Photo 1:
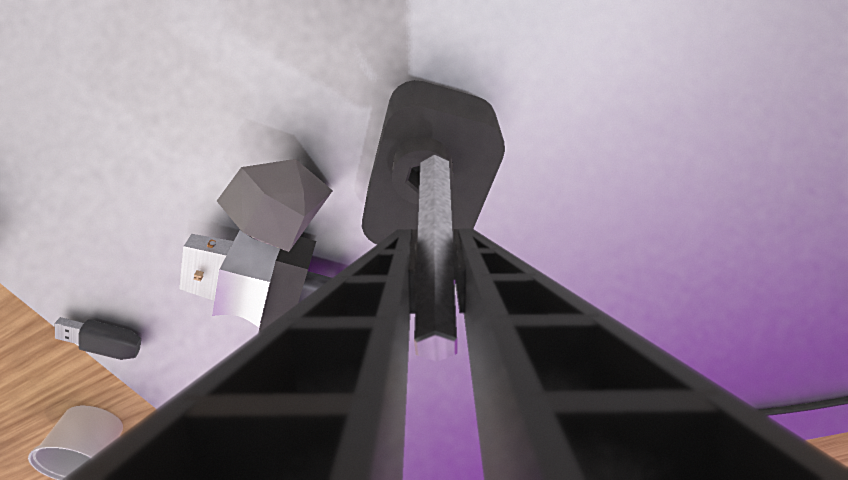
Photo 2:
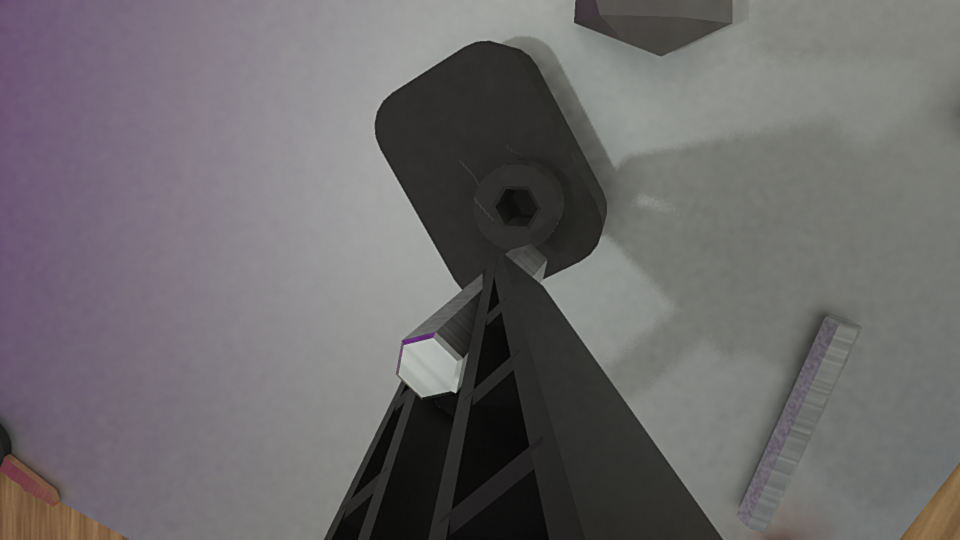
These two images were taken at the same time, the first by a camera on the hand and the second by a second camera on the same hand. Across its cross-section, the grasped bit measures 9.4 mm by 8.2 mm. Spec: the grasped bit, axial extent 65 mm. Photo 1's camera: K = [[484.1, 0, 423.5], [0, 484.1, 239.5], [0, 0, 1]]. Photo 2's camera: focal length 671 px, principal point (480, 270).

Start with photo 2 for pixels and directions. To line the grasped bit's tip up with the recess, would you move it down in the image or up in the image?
up
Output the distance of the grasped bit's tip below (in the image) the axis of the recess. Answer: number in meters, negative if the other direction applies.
+0.010
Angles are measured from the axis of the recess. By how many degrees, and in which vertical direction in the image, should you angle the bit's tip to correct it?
3° up
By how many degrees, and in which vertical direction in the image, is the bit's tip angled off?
3° down
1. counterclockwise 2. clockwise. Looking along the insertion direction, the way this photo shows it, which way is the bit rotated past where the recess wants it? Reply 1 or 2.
1
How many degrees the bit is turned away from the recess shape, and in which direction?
19° counterclockwise
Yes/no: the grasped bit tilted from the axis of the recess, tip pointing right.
yes
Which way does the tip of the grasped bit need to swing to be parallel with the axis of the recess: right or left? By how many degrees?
left, 2°
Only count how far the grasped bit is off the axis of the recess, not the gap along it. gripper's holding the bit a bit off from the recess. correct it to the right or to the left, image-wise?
to the left
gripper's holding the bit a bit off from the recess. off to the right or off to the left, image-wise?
to the right
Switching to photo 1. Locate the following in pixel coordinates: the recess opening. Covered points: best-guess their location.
(422, 178)
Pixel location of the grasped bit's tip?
(435, 167)
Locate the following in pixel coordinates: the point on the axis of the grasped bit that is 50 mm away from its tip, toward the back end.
(435, 292)
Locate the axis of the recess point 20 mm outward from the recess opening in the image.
(422, 212)
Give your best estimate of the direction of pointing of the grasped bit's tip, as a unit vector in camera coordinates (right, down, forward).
[0.01, -0.65, 0.76]
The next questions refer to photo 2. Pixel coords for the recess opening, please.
(515, 208)
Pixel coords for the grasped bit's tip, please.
(527, 264)
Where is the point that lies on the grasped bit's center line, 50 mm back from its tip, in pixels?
(460, 333)
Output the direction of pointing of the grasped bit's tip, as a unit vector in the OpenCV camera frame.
[0.26, -0.21, 0.94]
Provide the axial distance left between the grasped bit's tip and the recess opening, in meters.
0.012 m
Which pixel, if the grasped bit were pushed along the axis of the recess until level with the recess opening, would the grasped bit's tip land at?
(535, 251)
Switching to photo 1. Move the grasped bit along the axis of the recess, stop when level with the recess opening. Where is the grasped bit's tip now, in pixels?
(434, 149)
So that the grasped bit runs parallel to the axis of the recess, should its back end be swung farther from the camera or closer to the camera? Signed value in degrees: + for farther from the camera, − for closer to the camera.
-4
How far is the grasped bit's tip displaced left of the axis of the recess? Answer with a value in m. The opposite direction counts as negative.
-0.004
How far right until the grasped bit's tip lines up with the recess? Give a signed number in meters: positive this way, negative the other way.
-0.004
